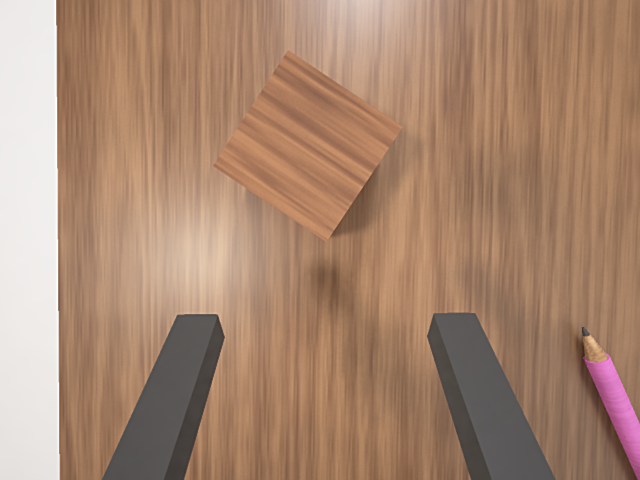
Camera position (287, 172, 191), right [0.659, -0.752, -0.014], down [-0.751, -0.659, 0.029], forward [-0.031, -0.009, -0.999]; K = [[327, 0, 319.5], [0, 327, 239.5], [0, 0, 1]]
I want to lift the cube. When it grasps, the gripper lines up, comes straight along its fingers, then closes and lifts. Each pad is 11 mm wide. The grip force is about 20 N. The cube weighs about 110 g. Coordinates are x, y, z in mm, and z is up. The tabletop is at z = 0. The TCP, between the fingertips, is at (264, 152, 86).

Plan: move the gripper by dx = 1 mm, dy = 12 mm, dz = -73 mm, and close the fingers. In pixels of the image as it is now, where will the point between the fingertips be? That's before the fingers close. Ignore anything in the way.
(310, 268)

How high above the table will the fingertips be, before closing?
13 mm

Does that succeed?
No.

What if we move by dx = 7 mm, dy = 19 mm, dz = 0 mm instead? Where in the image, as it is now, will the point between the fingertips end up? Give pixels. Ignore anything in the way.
(295, 269)

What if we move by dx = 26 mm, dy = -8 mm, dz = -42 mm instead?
(376, 264)

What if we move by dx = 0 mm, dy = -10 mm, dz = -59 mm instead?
(340, 302)

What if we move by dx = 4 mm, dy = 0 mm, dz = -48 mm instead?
(331, 286)
